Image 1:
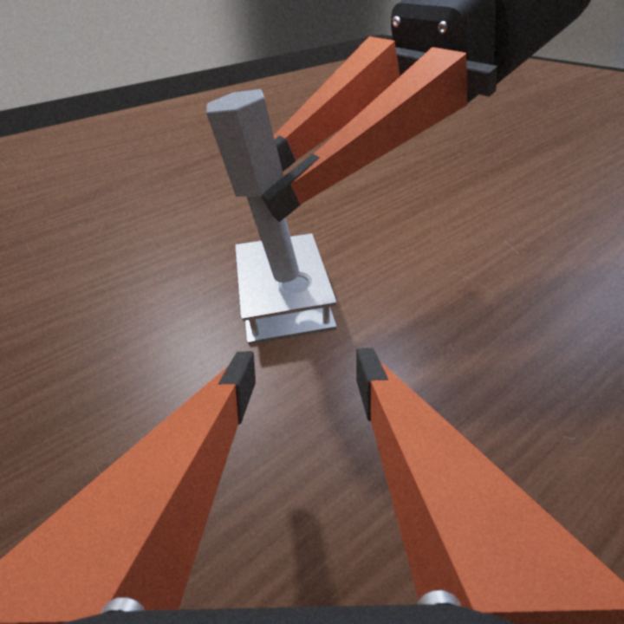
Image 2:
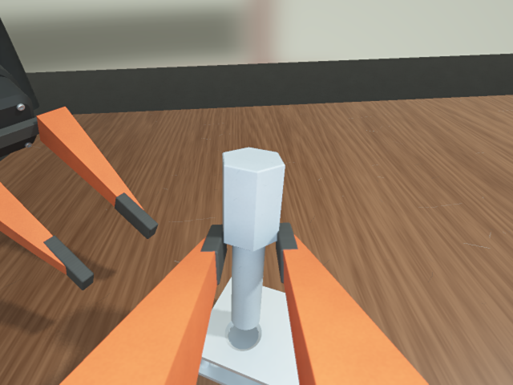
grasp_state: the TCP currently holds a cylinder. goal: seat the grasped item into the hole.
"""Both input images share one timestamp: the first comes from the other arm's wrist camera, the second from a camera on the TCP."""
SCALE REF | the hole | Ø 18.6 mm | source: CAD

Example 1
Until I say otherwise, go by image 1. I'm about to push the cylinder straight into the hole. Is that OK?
Not yet. Swing the cylinder's rear end 8° right, pivoting on its bottom. Shift the cylinder 5 mm right and 1 mm away from the camera. Then slide it straight in.
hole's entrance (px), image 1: (295,281)
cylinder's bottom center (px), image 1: (286,273)
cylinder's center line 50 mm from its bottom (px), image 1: (265,204)
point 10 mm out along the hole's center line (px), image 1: (294,269)
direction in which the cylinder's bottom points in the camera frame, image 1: [0.18, 0.70, 0.69]
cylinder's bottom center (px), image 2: (245,317)
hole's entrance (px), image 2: (243,332)
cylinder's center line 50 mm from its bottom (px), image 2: (248,251)
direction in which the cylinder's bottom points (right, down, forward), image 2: [-0.05, 0.89, 0.46]
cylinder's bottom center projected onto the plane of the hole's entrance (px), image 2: (246,325)
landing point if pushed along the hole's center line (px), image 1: (287,283)
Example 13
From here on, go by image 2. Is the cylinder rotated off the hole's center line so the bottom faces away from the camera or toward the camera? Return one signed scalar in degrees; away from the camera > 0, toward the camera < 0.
-6
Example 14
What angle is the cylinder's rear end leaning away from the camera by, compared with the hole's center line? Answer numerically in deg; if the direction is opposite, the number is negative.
6
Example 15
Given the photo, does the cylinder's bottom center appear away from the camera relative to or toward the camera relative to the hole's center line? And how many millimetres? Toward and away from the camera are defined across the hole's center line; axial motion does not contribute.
away, 5 mm
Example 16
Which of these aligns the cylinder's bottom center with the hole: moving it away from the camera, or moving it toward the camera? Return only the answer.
toward
